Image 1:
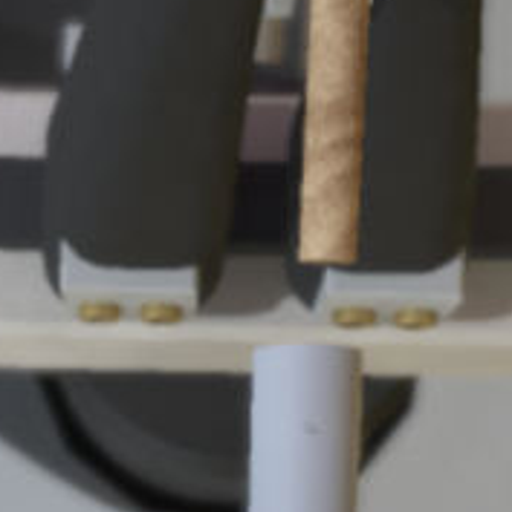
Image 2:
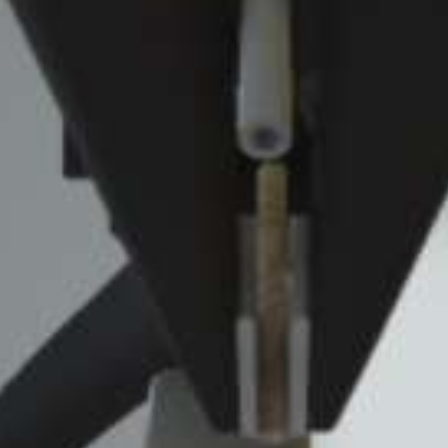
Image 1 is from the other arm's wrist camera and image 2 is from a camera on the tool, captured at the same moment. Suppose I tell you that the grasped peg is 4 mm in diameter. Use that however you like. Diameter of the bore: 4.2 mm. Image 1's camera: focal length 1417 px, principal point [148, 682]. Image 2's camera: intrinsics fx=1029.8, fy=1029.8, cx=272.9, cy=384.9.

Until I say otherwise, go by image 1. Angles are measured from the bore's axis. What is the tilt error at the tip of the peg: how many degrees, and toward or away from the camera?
8° away from the camera
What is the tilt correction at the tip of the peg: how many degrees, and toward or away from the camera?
8° toward the camera
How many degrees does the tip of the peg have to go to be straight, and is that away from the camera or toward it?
8°, toward the camera
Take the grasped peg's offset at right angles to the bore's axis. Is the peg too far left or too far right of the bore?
right
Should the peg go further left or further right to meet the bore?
left
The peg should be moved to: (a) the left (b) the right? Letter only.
a
